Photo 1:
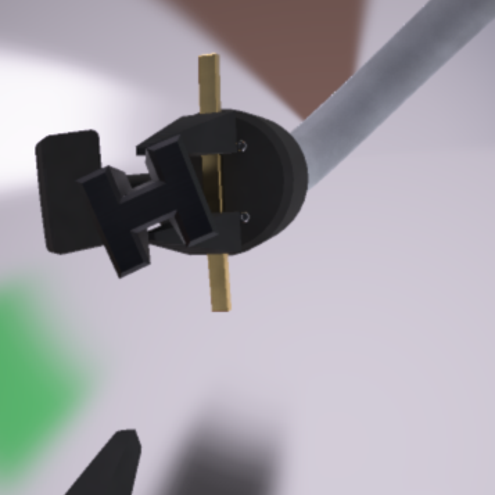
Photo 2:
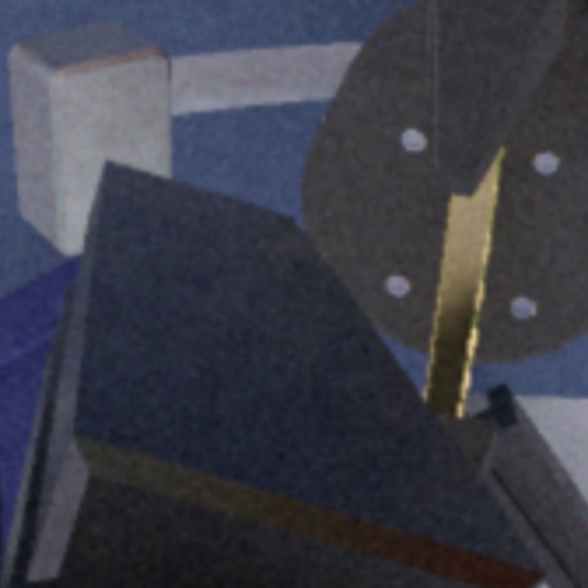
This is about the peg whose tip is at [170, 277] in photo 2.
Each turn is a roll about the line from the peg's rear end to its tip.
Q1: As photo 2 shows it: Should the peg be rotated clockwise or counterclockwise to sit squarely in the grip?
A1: Counterclockwise
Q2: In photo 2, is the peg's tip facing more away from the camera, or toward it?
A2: Away
